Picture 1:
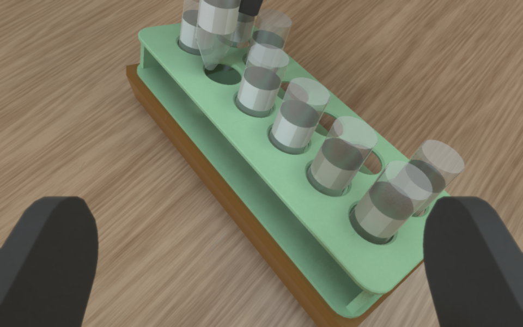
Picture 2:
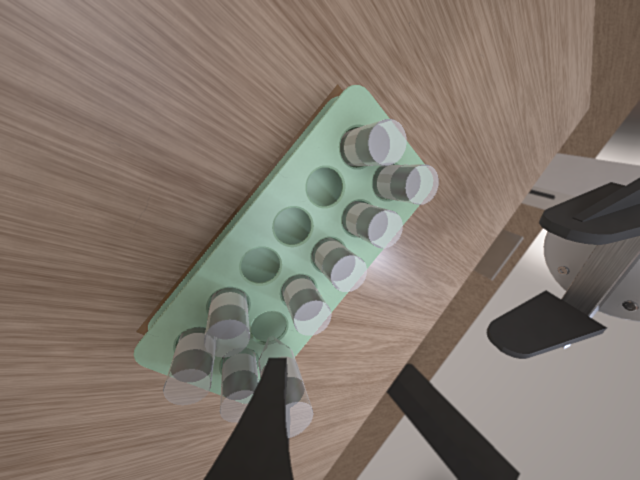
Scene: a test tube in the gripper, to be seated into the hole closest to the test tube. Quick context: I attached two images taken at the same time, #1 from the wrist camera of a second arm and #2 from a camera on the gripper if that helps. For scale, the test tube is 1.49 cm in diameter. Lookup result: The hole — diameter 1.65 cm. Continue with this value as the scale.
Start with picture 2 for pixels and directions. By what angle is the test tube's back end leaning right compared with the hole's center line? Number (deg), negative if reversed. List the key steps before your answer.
Tip at [271, 339]
30 mm back along its center line: [284, 392]
If it were straight, that would be at [282, 391]
The difference has a component of 1.8 px right
At about 2.9 px/mm, that's 1.8 / 2.9 = 0.6 mm
Its back end leans asin(0.6 / 30) = 1° that way, so its tip points left
Answer: 1
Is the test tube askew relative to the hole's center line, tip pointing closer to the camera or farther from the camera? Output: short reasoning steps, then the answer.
Tip at [271, 339]
30 mm back along its center line: [284, 392]
If it were straight, that would be at [282, 391]
The difference has a component of 1.8 px farther from the camera
At about 2.14 px/mm, that's 1.8 / 2.14 = 0.8 mm
Its back end leans asin(0.8 / 30) = 2° that way, so its tip points closer to the camera
Answer: closer
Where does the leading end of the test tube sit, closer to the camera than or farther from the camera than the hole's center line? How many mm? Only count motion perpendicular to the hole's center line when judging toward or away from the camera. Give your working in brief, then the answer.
Picture 2: tip at [271, 339], hole at [269, 328]
Picture 1: tip at [209, 67], hole at [223, 71]
Let g be the gap along the axis, d the offset away from picture 2's camera, and s the offset to the right in picture 2
s ≈ -0.2 mm
In picture 2 it looks 5.2 mm out along the axis: 0.57 g + 0.82 d = 5.2
In picture 1 it looks 0.2 mm out along the axis: 0.83 g - 0.02 d - 0.55 s = 0.2
Solving: g = 0.3 mm, d = 6.2 mm
Answer: 6.2 mm farther
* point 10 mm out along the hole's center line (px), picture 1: [228, 51]
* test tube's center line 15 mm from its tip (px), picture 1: [214, 36]
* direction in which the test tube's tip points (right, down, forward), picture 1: [-0.23, 0.65, 0.72]
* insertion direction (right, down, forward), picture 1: [-0.26, 0.66, 0.70]
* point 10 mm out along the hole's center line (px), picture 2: [272, 341]
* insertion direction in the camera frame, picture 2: [-0.31, -0.26, 0.91]
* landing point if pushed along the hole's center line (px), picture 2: [271, 339]
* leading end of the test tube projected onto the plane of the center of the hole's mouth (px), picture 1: [209, 68]
